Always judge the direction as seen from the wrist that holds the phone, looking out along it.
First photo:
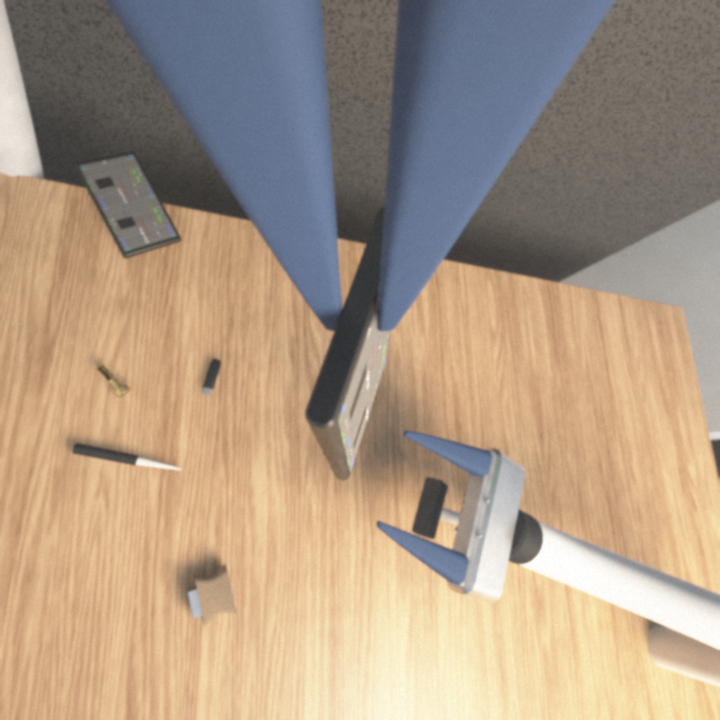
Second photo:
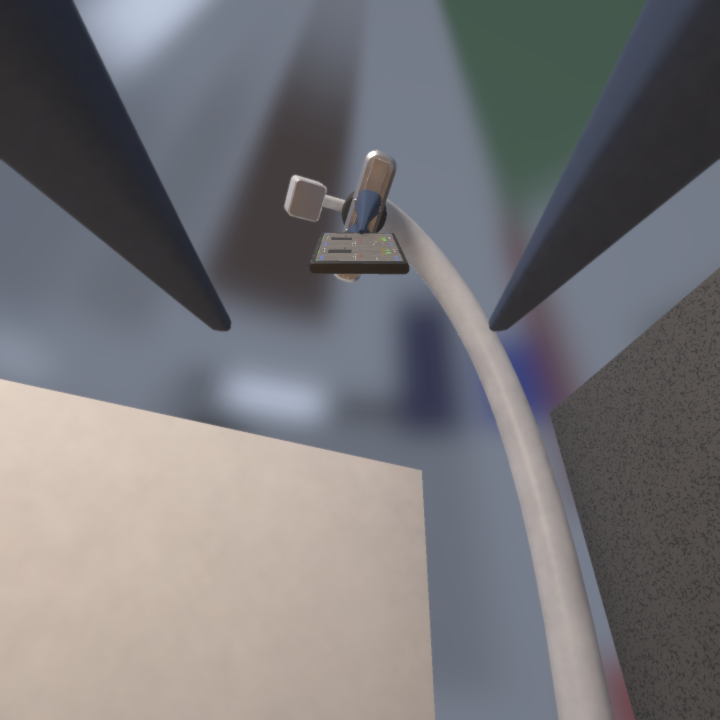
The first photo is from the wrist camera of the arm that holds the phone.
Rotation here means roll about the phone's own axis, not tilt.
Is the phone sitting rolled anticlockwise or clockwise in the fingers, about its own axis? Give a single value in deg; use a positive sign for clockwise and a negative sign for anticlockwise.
18
